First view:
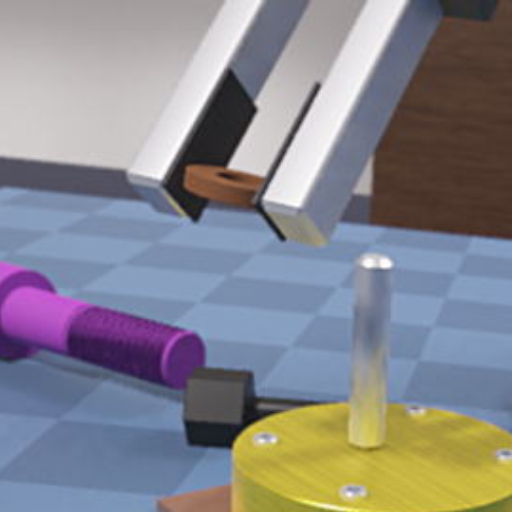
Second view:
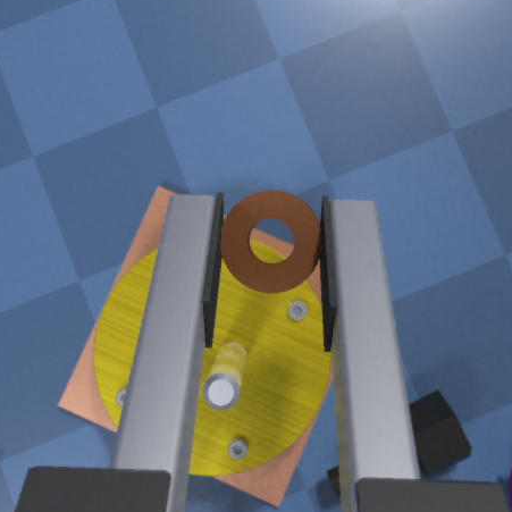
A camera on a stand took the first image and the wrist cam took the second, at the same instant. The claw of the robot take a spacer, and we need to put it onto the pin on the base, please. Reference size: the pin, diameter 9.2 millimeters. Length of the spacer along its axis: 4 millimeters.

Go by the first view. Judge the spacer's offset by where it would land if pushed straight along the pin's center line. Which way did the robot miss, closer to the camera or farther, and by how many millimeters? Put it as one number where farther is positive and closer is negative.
-24.8 mm
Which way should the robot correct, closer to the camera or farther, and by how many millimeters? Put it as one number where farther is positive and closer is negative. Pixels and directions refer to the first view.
+24.8 mm
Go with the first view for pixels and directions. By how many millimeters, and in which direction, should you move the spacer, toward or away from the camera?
24.8 mm away from the camera
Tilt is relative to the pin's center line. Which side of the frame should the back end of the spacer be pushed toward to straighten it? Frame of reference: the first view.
Left
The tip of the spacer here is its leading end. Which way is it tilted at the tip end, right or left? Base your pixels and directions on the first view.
left
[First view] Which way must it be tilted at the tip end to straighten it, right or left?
right
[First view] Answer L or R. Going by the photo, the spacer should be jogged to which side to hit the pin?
R
